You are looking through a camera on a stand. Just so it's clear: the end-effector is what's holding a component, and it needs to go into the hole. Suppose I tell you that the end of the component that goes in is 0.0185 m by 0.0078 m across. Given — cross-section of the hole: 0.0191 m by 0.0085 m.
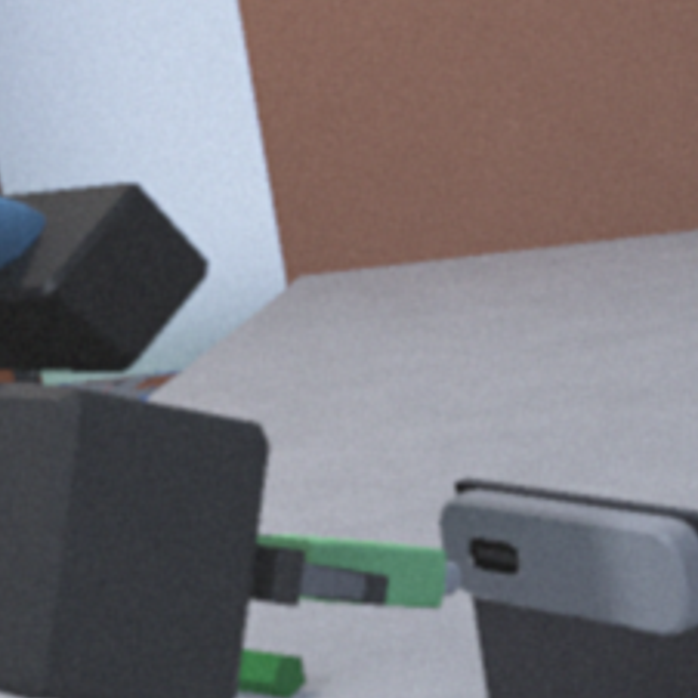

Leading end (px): (436, 577)
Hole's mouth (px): (494, 556)
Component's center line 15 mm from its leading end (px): (383, 573)
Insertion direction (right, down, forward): [0.72, -0.31, 0.62]
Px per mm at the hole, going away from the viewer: 2.5

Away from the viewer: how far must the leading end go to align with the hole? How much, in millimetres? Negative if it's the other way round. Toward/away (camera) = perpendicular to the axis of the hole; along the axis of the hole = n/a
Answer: 0.1

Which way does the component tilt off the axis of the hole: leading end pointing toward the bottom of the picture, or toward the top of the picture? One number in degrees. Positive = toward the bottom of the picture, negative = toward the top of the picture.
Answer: 18

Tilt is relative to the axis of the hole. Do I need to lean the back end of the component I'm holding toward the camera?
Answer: No.

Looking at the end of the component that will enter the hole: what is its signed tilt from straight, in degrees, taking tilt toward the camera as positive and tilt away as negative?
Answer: -5°
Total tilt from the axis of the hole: 19 deg
